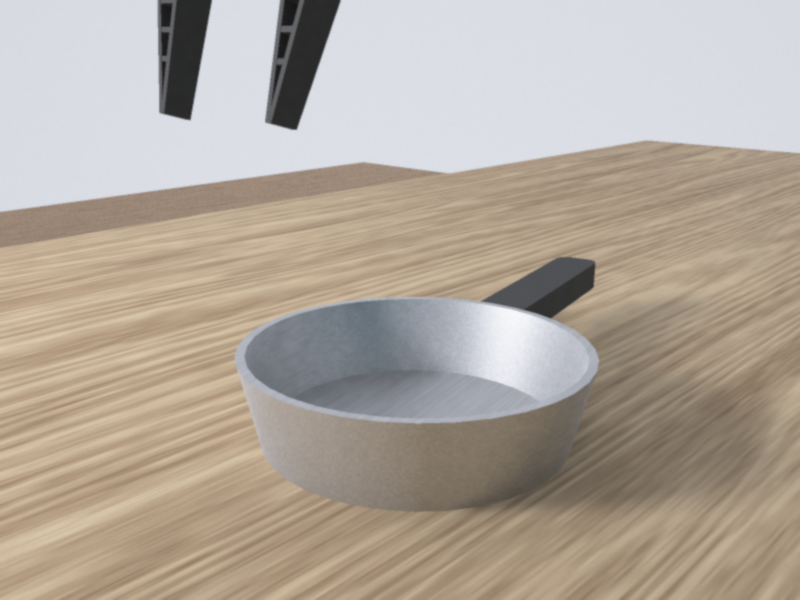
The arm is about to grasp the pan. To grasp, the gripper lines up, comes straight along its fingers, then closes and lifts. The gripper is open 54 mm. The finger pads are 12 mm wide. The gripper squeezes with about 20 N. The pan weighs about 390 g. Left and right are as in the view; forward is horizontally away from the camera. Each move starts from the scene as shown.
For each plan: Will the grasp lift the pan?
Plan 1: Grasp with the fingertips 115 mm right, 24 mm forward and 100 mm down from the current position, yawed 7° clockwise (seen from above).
No
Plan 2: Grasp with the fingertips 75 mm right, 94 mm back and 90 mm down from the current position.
No
